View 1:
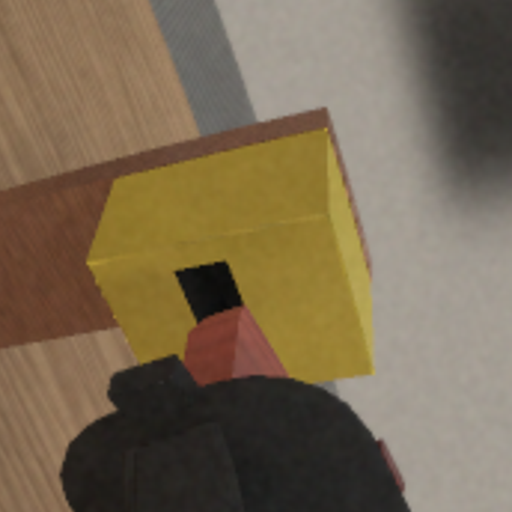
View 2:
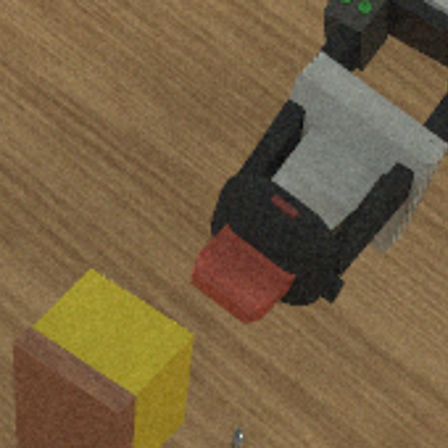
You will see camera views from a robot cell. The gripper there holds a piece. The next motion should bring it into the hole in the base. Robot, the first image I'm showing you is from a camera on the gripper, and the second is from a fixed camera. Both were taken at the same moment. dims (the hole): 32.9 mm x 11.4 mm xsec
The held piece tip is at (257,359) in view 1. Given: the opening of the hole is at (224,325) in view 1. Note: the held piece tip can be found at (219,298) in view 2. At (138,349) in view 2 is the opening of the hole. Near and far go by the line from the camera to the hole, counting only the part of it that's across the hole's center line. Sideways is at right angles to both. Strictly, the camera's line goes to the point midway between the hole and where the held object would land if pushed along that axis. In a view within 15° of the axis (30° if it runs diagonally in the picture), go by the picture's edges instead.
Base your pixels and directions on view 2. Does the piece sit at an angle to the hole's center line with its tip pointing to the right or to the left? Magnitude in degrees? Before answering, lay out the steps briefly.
Tip at (219,298)
50 mm back along its center line: (300,211)
If it were straight, that would be at (301,212)
The difference has a component of 0.9 px to the left
At about 2.78 px/mm, that's 0.9 / 2.78 = 0.3 mm
Its rear end leans asin(0.3 / 50) = 0° that way
Answer: 0°
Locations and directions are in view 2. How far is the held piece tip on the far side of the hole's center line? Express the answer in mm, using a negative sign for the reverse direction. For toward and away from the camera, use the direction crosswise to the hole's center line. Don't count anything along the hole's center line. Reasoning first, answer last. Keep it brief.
View 2: tip at (219,298), hole at (138,349)
View 1: tip at (257,359), hole at (224,325)
Let g be the gap along the axis, d the offset away from view 2's camera, and s the offset to the right in view 2
s ≈ 7.8 mm
In view 2 it looks 32.5 mm out along the axis: 0.87 g - 0.49 d = 32.5
In view 1 it looks 5.1 mm out along the axis: 0.68 g + 0.53 d - 0.51 s = 5.1
Solving: g = 27.3 mm, d = -17.9 mm
Answer: -17.9
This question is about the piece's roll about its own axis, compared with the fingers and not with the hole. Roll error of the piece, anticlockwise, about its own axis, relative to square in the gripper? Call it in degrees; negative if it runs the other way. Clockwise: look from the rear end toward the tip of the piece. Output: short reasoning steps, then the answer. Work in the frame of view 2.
Across its tip, its midline runs from (192,277) to (246,318)
Square in the fingers, that would run from (191,280) to (247,315)
So it's rolled about 9° anticlockwise
Answer: +9
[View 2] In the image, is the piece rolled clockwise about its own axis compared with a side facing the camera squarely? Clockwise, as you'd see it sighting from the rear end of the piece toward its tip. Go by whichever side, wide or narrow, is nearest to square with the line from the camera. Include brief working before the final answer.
Across its tip, its midline runs from (192,277) to (246,318)
Square to the camera, that would run from (194,273) to (244,322)
So it's rolled about 13° clockwise
Answer: yes
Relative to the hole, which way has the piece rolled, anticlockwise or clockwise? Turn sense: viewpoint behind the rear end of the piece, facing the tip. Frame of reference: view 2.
anticlockwise
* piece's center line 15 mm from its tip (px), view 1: (251,424)
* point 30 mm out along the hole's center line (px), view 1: (208,432)
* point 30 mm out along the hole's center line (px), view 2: (189,297)
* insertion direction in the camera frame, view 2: [-0.62, 0.70, -0.37]
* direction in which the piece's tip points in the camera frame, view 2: [-0.61, 0.70, -0.36]
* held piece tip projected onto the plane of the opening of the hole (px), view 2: (172,347)
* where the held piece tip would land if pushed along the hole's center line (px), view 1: (266,262)
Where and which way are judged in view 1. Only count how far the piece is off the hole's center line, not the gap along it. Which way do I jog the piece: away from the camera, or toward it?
away
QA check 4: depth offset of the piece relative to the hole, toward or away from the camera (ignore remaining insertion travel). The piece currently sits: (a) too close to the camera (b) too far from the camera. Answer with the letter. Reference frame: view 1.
a
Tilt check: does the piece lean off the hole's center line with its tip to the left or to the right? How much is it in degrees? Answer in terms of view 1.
1° left
